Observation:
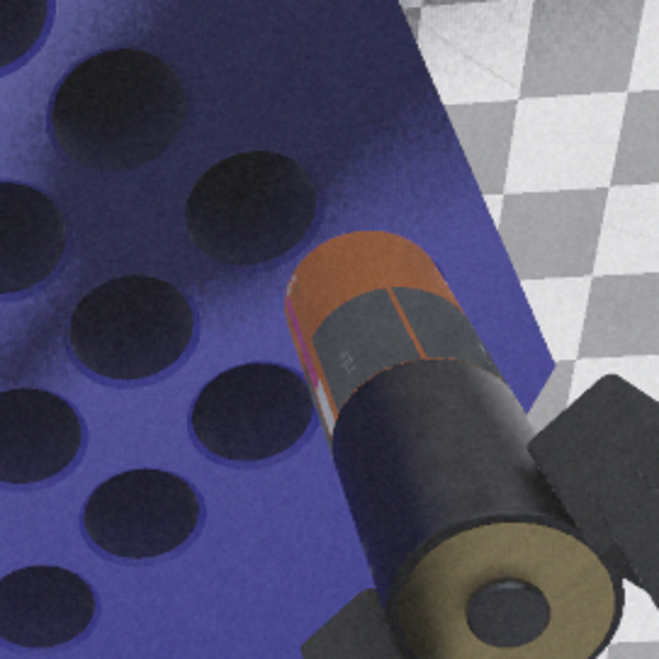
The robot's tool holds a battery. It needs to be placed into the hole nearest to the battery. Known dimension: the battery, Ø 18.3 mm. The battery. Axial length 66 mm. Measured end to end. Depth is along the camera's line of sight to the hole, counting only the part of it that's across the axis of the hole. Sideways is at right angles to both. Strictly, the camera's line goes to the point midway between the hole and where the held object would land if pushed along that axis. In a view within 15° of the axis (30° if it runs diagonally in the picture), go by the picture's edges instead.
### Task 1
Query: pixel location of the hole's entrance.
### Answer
[252, 212]

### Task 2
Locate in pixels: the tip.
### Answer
[362, 299]

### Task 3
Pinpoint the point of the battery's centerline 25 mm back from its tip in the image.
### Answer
[404, 391]

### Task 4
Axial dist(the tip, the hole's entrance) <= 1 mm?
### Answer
No

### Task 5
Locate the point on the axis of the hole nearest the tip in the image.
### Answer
[324, 357]

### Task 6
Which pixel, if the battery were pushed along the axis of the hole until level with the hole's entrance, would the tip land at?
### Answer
[282, 161]

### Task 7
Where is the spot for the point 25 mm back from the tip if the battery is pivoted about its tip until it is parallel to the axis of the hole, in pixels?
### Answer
[429, 415]

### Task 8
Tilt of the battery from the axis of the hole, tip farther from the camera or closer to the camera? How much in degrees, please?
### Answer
9.1 degrees farther

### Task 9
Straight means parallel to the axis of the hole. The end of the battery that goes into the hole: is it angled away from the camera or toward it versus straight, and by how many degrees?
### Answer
Away from the camera, 9.1°

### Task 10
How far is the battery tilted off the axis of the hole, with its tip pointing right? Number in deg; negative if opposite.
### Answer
2.4

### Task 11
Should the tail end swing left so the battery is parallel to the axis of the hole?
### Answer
No

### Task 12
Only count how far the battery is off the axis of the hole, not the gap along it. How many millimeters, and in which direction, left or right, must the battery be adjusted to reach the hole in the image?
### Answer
7.1 mm, left

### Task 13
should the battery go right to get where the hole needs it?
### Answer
no

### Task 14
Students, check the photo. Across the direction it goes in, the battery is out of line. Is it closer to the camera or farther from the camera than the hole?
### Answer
Closer

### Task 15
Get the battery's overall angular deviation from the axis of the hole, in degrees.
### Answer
9.4
